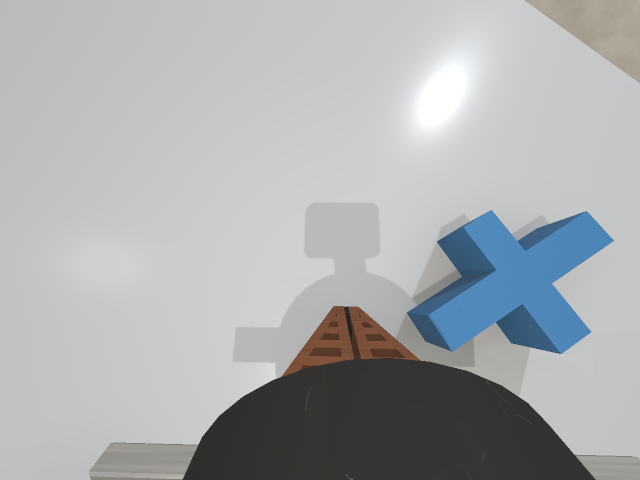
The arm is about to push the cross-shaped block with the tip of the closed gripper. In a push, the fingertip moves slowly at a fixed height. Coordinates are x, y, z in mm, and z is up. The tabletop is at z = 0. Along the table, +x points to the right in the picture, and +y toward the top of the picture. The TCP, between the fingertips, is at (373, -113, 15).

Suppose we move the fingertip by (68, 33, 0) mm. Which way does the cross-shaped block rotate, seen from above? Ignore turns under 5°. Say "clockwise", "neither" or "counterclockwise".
clockwise

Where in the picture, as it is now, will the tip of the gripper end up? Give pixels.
(487, 239)

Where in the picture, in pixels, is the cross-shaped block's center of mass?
(501, 279)
